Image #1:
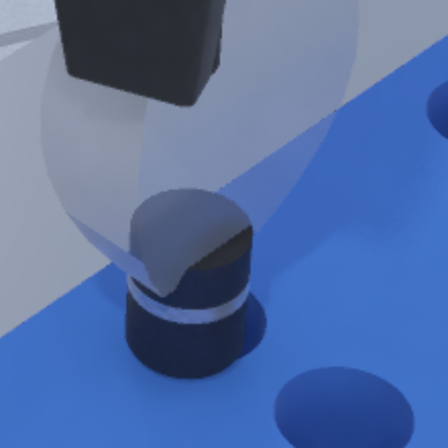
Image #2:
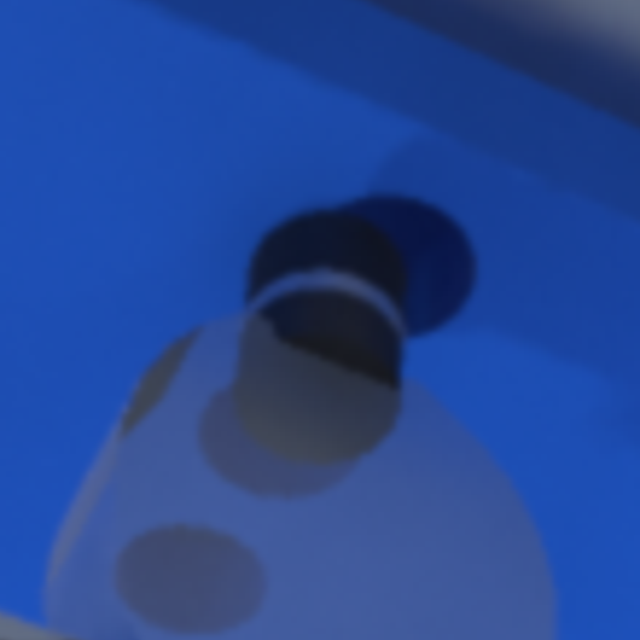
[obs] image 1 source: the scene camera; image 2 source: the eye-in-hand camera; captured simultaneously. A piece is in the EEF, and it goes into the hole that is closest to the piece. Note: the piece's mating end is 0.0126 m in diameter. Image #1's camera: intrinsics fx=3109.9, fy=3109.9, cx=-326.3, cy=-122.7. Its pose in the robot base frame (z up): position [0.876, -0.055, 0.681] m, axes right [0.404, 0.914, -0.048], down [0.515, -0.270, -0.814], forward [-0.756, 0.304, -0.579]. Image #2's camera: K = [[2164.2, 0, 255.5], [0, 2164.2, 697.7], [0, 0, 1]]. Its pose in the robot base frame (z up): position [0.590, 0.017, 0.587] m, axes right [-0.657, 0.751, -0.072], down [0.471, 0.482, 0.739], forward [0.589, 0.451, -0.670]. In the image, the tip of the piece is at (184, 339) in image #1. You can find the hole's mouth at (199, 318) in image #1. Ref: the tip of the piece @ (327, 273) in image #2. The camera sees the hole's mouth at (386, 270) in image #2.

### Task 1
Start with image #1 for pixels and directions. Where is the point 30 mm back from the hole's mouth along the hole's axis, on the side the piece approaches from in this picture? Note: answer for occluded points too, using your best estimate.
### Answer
(213, 104)

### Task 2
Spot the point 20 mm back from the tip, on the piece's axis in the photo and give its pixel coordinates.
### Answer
(193, 198)

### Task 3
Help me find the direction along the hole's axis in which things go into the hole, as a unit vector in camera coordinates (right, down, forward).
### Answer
[0.05, 0.81, 0.58]

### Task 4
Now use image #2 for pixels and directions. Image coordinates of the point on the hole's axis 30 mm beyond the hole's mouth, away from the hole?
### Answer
(373, 527)

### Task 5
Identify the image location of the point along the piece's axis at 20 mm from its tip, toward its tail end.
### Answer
(314, 438)

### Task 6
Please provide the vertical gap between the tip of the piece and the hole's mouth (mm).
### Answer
1

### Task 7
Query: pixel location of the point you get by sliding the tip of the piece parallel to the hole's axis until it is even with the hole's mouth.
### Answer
(328, 265)

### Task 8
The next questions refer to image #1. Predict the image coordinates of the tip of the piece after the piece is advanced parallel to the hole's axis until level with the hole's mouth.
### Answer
(183, 346)

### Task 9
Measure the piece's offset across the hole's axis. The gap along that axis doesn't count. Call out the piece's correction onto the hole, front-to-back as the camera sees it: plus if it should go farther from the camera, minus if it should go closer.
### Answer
+4 mm

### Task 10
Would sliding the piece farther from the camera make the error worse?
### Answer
No

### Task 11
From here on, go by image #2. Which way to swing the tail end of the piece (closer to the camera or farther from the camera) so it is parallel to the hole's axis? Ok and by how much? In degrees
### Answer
0 degrees
